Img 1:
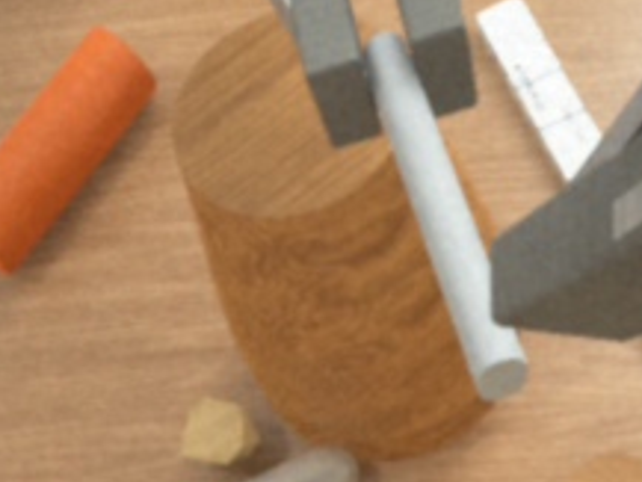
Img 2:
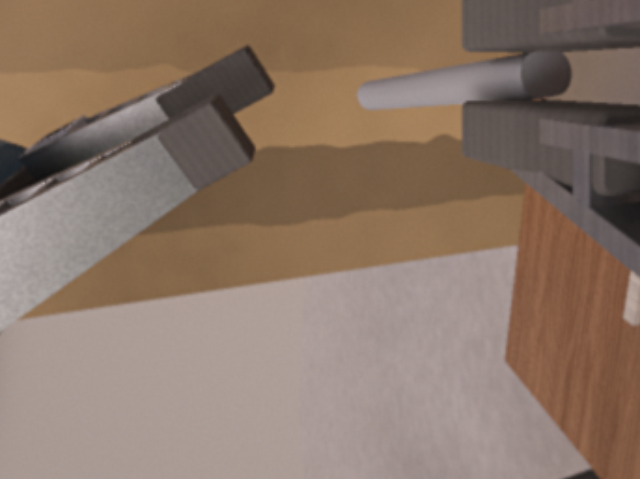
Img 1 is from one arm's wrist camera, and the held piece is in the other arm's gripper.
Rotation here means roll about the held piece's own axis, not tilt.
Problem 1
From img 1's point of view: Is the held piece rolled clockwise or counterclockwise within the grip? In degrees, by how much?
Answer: clockwise, 7°

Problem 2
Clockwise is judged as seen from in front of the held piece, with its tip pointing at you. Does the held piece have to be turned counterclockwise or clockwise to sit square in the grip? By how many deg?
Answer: counterclockwise, 7°

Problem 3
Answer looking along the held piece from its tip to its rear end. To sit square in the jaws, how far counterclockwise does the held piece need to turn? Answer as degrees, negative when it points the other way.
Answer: 7
